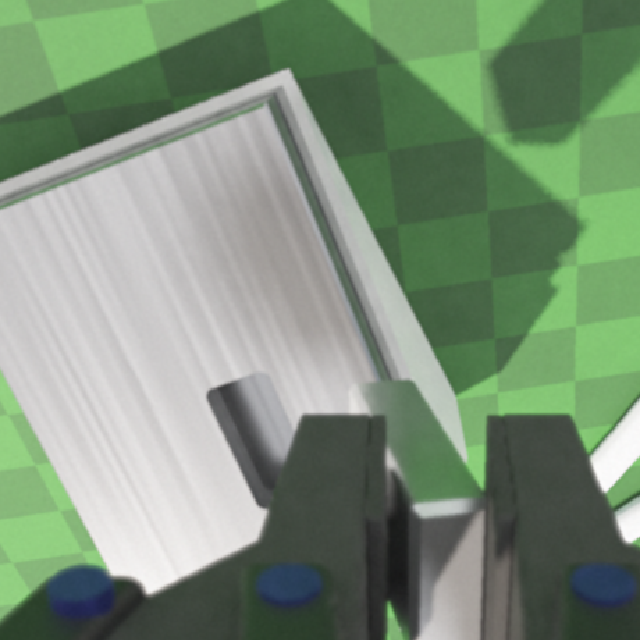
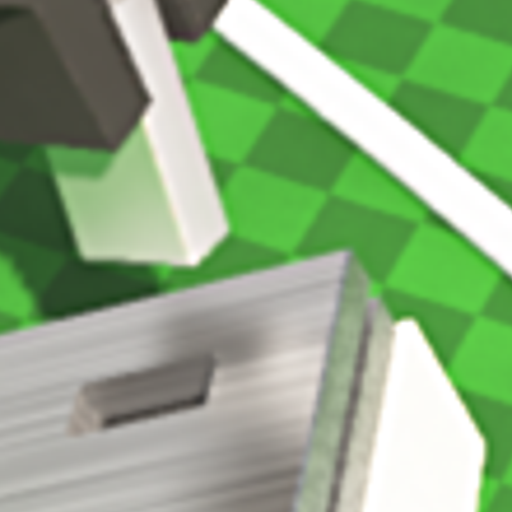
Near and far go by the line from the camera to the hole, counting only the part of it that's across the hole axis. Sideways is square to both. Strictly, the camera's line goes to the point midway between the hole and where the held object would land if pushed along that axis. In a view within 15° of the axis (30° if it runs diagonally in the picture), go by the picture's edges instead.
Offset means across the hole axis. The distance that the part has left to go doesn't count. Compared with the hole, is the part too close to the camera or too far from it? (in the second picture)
Too far
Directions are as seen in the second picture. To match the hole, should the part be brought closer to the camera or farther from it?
Closer
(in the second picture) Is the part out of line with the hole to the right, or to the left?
right
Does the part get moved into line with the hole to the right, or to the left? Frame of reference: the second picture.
left
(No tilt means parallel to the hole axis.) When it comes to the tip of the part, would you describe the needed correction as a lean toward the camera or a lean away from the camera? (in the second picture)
Away
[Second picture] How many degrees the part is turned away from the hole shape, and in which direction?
21° clockwise
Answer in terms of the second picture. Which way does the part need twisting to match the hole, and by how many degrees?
Counterclockwise, 21°
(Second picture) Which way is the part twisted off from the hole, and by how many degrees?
Clockwise, 21°
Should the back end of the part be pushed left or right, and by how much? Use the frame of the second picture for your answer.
Left, 12°
